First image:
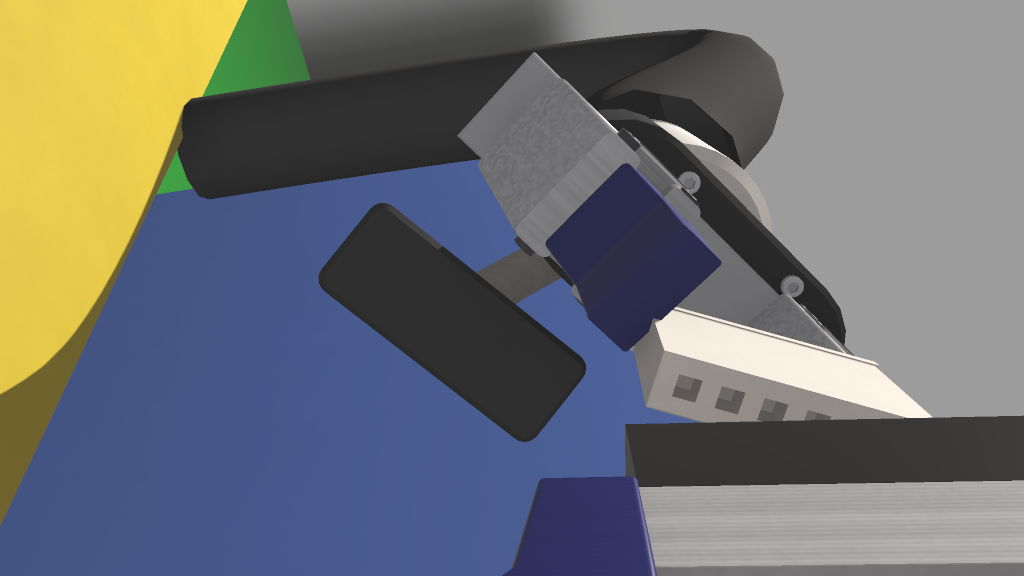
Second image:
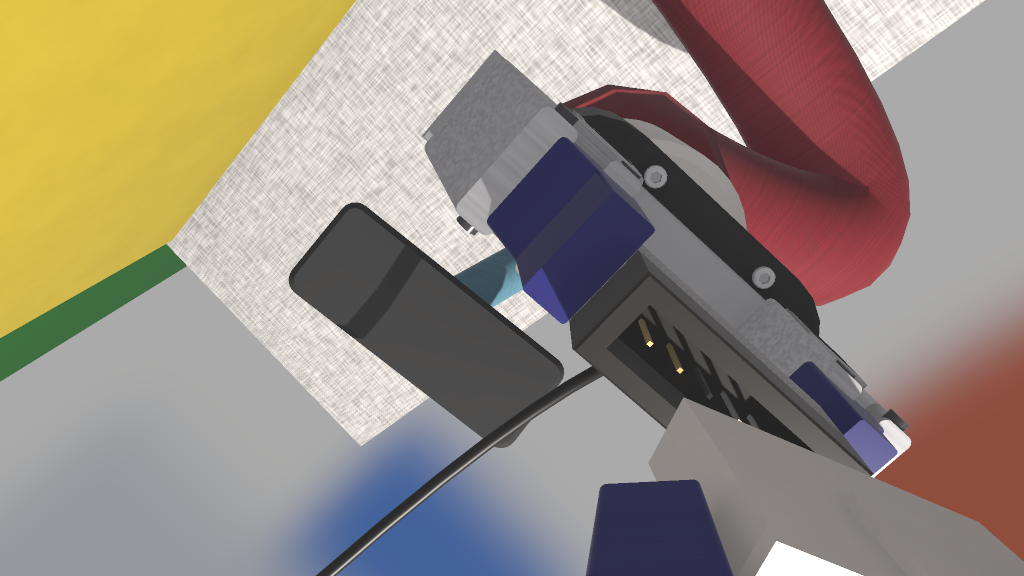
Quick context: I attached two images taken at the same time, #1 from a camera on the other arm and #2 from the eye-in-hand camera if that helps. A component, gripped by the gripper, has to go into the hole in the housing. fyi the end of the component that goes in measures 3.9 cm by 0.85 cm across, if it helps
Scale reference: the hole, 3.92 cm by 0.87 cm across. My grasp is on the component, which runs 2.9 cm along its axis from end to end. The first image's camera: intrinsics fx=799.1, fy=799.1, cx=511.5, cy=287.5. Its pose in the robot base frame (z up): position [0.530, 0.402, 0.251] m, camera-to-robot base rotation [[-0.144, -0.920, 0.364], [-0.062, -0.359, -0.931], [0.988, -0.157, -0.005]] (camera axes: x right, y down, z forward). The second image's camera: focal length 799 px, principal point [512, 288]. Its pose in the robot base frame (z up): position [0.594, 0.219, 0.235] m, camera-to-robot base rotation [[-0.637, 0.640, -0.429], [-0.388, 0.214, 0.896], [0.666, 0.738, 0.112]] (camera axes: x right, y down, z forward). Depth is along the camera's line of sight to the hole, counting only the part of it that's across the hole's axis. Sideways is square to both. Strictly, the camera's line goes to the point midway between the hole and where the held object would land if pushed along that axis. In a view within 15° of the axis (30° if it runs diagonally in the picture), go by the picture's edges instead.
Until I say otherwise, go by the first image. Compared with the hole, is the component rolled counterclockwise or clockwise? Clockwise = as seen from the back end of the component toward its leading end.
counterclockwise
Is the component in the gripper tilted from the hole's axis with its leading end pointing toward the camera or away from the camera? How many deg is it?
toward, 5 degrees
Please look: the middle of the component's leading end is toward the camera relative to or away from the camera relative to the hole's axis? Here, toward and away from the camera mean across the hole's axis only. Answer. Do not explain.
away
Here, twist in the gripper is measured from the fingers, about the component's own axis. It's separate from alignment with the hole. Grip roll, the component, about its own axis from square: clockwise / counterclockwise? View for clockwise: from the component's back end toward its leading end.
clockwise
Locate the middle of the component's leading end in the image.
[794, 418]
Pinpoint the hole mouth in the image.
[843, 483]
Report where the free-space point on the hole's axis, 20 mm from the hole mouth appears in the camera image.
[788, 402]
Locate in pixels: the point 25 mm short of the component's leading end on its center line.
[755, 361]
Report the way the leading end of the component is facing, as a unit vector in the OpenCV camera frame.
[-0.08, 0.22, -0.97]
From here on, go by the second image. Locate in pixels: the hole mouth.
[726, 413]
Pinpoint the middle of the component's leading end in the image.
[815, 491]
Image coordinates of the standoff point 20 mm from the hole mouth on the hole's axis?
[764, 486]
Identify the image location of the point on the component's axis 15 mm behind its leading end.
[881, 570]
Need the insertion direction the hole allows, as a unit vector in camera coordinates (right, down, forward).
[0.03, -0.29, 0.96]
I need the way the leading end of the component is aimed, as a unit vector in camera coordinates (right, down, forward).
[-0.05, -0.25, 0.97]
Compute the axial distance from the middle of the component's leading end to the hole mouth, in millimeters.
24 mm
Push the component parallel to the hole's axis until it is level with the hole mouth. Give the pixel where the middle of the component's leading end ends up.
[759, 402]
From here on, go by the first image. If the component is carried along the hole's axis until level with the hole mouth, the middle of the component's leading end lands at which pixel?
[860, 520]
